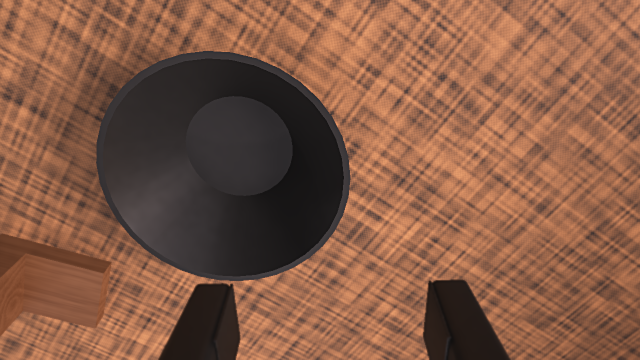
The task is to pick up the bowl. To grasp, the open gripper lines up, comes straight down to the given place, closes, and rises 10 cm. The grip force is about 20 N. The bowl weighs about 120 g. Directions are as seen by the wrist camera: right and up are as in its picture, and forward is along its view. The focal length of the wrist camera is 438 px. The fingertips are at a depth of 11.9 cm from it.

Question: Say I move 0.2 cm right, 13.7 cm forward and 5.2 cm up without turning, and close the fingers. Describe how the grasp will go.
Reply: It swings in the fingers, since they grip too far from its center of mass.
